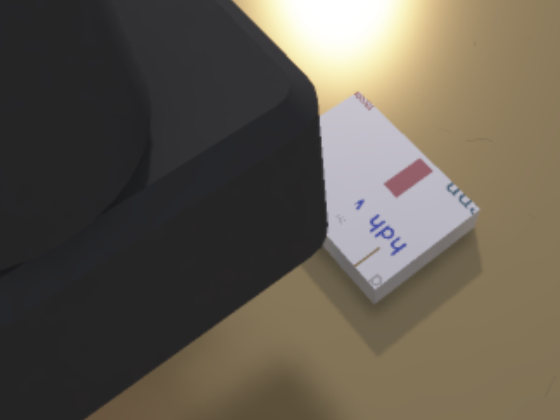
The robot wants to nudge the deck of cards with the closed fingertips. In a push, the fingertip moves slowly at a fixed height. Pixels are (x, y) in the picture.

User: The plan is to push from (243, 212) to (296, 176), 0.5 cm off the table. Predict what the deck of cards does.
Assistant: It slides, and turns clockwise by about 20° (seen from above).

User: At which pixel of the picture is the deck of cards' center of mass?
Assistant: (366, 191)

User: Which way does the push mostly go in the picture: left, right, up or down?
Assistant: right
